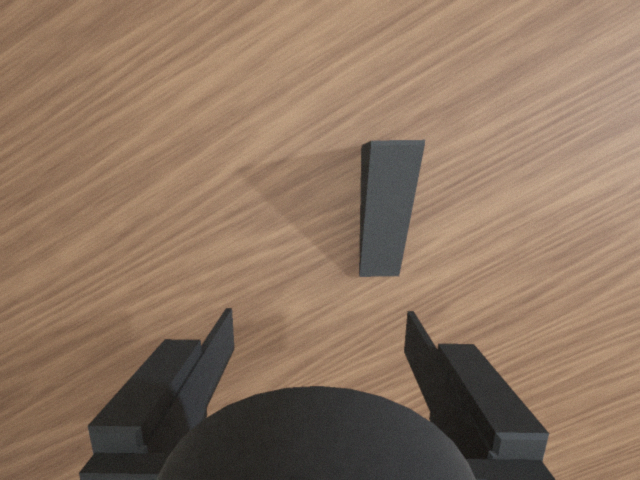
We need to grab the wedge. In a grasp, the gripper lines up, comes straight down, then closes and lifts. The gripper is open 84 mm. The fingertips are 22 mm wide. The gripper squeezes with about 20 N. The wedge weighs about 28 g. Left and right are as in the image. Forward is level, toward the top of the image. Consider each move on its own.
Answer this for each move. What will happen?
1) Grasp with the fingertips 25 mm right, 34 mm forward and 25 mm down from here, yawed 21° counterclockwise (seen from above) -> It slips out of the fingers as they lift.
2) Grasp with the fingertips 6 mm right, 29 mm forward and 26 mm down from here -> It slips out of the fingers as they lift.
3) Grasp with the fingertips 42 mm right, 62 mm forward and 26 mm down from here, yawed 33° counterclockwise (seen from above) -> It's held firmly, and lifts cleanly.
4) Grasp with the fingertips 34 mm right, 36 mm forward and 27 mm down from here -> It's held firmly, and lifts cleanly.
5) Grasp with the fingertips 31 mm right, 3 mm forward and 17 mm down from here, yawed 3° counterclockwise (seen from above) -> The fingers miss it, and close on air.
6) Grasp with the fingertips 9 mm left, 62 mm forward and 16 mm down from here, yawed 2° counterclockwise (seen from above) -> A finger hits the wedge on the way in.
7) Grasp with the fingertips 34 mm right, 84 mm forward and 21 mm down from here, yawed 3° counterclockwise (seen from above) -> It's held firmly, and lifts cleanly.
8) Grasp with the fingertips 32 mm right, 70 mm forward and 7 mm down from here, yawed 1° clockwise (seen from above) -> It's held firmly, and lifts cleanly.
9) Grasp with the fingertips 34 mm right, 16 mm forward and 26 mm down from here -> A finger catches its edge, and pushes it aside.
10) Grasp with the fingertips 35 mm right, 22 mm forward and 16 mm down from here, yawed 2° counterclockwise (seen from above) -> The fingers miss it, and close on air.
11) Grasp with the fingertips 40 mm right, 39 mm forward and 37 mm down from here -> A finger hits the table on the way in.
